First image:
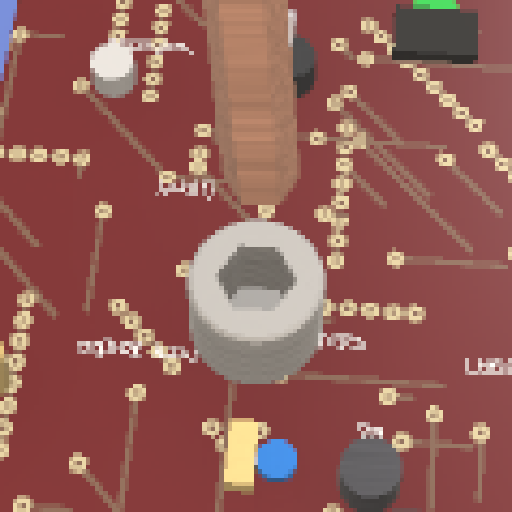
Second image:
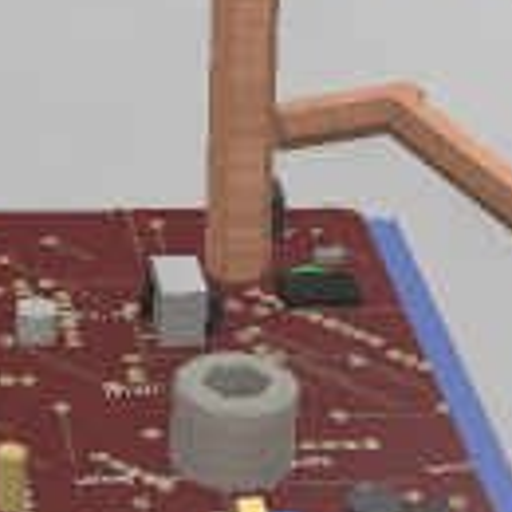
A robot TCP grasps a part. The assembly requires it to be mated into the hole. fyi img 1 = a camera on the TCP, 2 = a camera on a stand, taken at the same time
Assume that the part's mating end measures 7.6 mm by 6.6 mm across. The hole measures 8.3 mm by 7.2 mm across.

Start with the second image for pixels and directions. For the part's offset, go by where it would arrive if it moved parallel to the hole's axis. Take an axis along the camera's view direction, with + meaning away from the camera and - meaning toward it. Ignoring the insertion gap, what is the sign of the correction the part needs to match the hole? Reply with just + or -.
-

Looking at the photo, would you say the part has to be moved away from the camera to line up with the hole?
No
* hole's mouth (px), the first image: [256, 278]
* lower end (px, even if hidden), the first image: [261, 179]
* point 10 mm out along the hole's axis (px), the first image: [255, 230]
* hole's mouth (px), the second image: [236, 381]
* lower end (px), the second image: [237, 270]
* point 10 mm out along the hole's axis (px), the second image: [243, 302]
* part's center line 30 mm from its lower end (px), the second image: [244, 28]
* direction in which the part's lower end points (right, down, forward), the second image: [-0.01, 0.92, 0.40]
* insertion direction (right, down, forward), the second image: [-0.06, 0.92, 0.39]
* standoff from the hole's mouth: 11.4 mm
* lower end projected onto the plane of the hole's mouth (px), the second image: [230, 359]
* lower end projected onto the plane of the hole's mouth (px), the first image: [261, 235]

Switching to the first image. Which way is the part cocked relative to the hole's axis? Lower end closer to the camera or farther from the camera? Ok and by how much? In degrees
0°

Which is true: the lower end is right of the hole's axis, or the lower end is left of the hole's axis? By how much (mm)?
right, 0.6 mm
